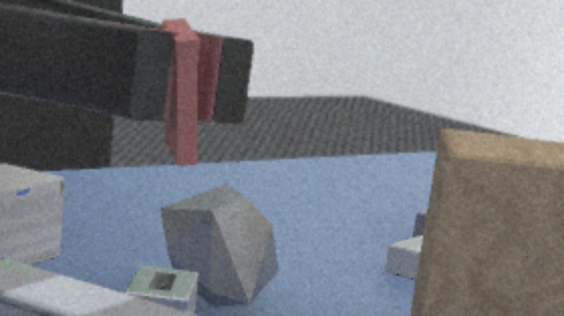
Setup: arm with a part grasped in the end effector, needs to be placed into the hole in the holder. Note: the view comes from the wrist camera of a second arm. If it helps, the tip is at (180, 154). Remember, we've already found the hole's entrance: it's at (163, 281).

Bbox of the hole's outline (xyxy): [147, 271, 177, 291]
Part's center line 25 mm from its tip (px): (180, 46)
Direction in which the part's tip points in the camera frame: [0.00, 0.84, 0.54]
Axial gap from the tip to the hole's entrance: 25.6 mm
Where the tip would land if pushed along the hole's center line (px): (170, 264)
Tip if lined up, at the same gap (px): (173, 166)
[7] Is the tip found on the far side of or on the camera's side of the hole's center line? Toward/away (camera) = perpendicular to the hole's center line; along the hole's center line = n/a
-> Far side
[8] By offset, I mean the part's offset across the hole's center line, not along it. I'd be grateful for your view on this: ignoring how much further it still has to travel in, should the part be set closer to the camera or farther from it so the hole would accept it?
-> closer
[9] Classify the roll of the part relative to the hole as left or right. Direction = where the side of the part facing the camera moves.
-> Right
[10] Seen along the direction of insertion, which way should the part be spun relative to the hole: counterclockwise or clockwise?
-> It should be spun clockwise.
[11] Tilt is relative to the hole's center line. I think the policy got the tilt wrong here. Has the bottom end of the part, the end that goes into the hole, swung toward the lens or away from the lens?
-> away
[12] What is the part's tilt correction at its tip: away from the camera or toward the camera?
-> The tip needs 13° toward the camera.
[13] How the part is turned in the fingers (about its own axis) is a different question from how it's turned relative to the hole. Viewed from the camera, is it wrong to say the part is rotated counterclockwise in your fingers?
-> Yes
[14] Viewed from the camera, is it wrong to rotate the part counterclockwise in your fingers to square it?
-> No
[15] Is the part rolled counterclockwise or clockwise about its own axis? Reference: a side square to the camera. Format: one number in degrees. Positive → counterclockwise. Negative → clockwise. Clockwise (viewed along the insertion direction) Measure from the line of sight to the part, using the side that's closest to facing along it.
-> +13
